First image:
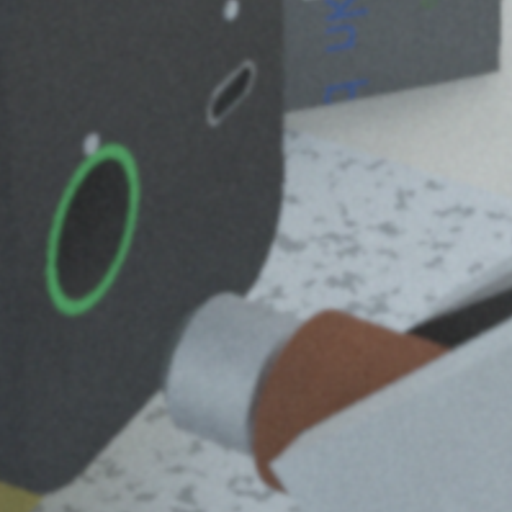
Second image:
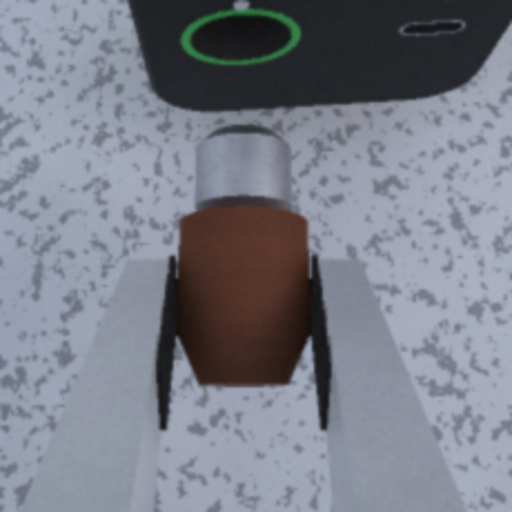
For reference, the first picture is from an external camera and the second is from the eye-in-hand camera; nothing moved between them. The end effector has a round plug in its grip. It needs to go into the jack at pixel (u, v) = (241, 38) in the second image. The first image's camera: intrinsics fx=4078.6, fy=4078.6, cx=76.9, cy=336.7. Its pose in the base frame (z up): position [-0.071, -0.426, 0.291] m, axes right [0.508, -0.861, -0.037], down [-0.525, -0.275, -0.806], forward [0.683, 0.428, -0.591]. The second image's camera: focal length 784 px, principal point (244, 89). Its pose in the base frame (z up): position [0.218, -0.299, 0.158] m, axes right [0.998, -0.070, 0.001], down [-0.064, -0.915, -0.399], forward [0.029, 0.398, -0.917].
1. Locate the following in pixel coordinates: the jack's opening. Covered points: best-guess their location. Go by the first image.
(93, 229)

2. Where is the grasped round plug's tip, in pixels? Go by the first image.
(188, 355)

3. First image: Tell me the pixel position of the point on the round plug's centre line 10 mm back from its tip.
(271, 386)

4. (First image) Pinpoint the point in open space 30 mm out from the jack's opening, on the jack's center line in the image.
(352, 309)

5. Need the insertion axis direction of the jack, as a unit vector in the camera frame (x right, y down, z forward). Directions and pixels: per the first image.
[-0.86, -0.28, 0.43]

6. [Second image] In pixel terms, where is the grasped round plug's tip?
(243, 136)

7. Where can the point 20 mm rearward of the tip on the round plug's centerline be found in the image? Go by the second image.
(243, 262)

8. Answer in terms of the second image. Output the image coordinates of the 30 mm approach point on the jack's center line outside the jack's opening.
(255, 236)

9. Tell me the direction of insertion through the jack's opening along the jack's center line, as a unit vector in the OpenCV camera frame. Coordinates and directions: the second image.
[-0.07, -0.92, 0.40]

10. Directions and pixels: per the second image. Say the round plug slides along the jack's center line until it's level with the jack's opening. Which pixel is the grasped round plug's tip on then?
(239, 72)

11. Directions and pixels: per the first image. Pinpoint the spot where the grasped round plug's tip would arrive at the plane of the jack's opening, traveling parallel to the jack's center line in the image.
(95, 325)

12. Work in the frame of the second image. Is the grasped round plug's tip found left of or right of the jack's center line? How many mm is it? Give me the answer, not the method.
0.6 mm left

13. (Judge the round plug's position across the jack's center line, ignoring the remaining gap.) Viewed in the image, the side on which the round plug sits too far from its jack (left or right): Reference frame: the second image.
Left

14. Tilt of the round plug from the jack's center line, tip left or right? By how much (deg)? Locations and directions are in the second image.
4° right

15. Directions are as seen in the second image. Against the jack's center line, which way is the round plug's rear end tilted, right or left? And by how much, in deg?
4° left

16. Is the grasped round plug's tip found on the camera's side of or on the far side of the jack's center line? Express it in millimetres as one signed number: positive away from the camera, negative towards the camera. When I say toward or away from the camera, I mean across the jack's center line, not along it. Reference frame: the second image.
+12.0

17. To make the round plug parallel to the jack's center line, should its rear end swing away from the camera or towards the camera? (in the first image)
Away

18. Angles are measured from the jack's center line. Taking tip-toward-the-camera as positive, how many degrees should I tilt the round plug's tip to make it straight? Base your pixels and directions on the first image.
3 degrees
